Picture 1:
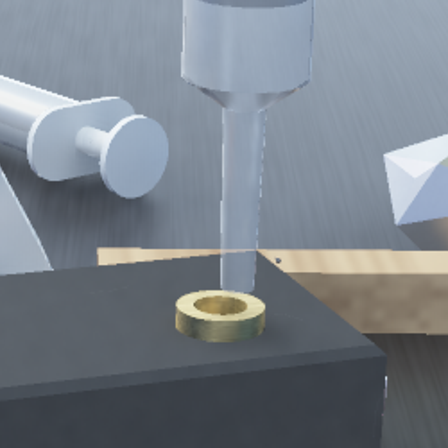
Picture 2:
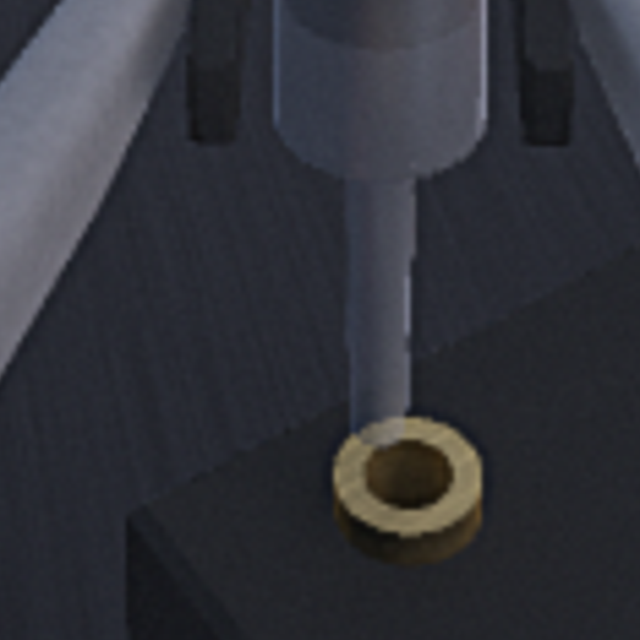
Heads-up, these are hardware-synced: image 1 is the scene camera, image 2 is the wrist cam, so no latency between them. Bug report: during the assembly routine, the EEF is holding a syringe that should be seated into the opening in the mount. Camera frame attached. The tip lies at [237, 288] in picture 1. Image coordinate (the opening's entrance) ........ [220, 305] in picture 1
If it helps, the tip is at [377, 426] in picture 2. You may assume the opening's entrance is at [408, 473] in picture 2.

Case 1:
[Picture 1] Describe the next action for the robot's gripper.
Shift the syringe 1.6 mm to the left and 1.4 mm away from the viewer. Then push it straight in.
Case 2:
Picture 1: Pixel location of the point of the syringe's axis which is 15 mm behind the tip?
[243, 144]
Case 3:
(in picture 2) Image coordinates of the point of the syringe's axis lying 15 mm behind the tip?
[379, 212]
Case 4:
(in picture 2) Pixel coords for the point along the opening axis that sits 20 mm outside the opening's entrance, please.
[411, 187]
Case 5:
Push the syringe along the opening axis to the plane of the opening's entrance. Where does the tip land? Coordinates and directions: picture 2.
[377, 460]
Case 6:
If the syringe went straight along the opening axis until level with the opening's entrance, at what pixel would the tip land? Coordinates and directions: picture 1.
[236, 310]
